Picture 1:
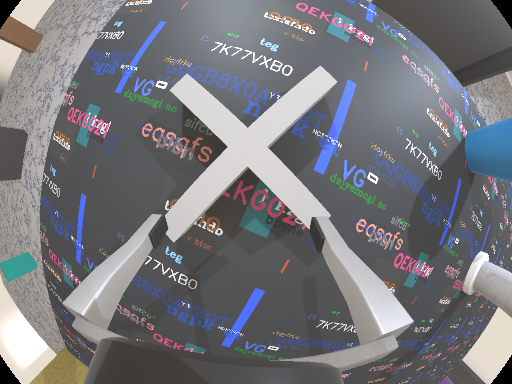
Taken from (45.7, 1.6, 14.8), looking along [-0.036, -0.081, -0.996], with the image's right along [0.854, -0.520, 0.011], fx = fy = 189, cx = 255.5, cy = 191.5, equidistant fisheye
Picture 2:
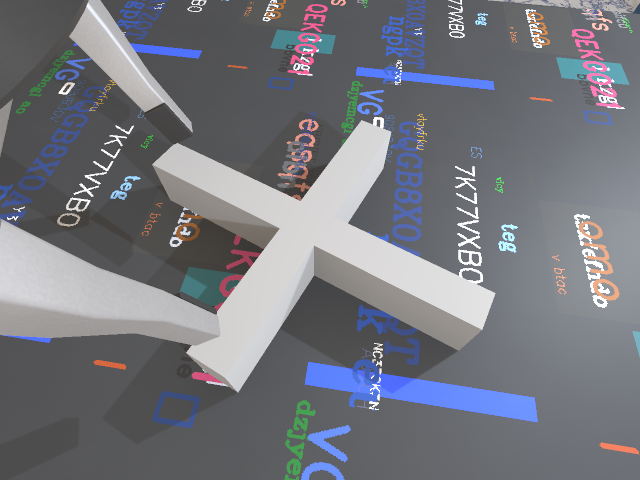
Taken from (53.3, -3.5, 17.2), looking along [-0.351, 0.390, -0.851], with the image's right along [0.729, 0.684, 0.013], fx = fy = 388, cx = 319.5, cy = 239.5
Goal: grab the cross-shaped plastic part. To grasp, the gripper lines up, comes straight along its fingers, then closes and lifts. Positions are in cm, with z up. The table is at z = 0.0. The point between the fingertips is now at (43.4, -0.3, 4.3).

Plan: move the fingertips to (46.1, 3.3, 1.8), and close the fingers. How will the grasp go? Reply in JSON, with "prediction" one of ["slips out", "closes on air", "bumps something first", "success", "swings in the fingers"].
{"prediction": "success"}
